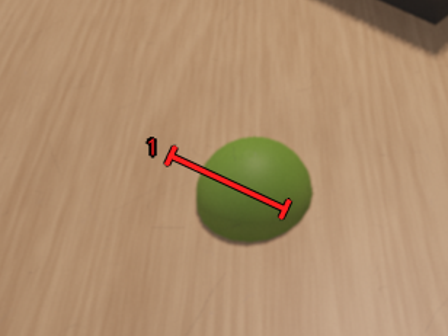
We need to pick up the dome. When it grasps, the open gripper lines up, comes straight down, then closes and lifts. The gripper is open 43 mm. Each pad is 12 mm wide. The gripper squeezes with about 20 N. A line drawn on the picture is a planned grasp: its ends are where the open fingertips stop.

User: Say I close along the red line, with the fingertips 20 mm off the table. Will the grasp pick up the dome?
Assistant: No.
